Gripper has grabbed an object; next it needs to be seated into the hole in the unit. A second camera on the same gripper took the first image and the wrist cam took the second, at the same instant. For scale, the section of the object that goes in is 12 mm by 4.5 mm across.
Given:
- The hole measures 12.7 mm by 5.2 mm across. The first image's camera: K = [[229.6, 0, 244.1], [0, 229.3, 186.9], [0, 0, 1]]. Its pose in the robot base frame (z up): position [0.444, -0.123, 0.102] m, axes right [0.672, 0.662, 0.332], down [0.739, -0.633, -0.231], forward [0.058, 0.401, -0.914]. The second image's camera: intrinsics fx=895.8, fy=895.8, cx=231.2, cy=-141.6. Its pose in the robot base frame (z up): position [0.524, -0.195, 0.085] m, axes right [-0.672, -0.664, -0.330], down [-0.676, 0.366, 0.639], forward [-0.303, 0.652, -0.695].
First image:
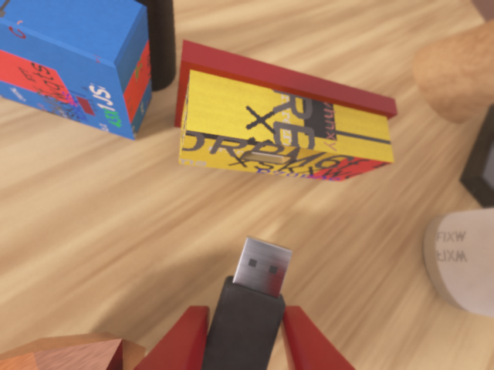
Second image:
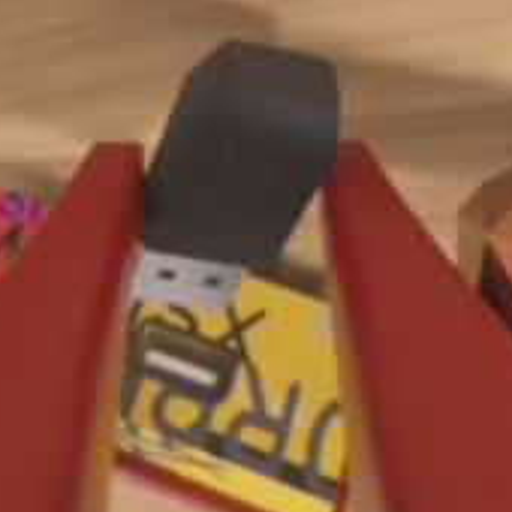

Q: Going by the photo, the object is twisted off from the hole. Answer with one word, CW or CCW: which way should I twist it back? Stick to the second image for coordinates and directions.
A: CW
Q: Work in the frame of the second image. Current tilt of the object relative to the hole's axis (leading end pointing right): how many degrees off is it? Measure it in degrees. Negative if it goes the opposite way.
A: -19
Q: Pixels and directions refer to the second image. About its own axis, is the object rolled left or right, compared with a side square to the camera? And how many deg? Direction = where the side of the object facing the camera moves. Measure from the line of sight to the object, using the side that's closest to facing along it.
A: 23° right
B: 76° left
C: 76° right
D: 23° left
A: A
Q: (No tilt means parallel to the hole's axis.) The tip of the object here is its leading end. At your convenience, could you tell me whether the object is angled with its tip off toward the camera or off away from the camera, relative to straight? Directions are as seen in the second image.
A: Toward
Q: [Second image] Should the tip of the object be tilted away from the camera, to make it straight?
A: Yes
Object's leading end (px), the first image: (269, 242)
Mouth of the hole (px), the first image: (267, 158)
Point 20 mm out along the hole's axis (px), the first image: (268, 229)
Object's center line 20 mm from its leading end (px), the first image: (245, 319)
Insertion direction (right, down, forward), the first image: [0.00, -0.97, 0.24]
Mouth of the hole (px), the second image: (182, 358)
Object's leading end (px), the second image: (175, 287)
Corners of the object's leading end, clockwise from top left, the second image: (127, 261), (224, 277), (225, 313), (124, 298)
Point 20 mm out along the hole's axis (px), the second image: (176, 298)
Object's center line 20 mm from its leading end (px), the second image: (227, 182)
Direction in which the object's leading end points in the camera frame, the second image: [-0.30, 0.80, 0.51]
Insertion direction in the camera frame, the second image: [0.00, 0.74, 0.68]
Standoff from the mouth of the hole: 23 mm
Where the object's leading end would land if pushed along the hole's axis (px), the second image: (183, 358)
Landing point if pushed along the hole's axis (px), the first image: (266, 158)
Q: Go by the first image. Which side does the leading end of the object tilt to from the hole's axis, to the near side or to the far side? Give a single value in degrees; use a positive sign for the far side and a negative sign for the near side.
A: -8
